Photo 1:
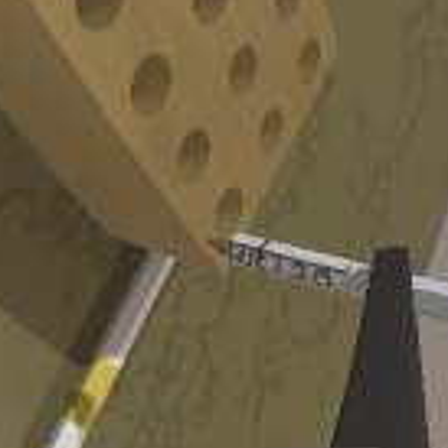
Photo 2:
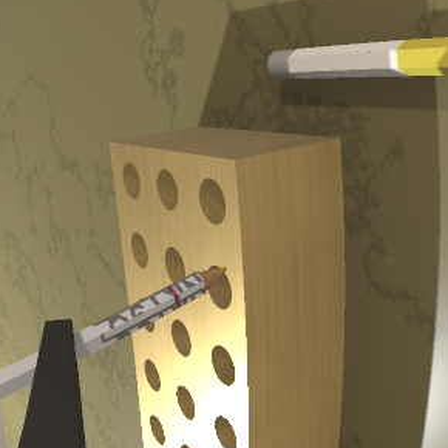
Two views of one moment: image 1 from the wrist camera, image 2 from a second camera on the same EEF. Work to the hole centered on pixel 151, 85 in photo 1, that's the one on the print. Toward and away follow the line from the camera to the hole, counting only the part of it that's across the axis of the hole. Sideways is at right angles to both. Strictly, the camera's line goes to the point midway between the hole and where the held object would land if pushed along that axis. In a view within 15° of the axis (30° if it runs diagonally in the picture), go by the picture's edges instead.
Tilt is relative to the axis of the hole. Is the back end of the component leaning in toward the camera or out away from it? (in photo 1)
toward
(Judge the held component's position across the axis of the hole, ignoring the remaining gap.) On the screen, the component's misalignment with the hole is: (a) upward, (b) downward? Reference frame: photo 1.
(b) downward
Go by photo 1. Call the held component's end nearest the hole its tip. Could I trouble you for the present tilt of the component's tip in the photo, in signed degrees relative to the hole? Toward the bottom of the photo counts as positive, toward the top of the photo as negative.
+3°
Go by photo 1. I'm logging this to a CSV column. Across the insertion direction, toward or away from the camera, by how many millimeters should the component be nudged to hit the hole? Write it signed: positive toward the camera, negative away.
27.5
